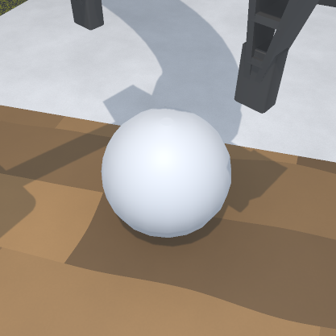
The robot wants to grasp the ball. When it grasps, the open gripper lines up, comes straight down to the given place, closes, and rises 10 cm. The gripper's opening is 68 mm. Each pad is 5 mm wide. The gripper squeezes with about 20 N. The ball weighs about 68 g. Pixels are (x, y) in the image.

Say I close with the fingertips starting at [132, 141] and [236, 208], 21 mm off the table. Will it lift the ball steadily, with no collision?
Yes.
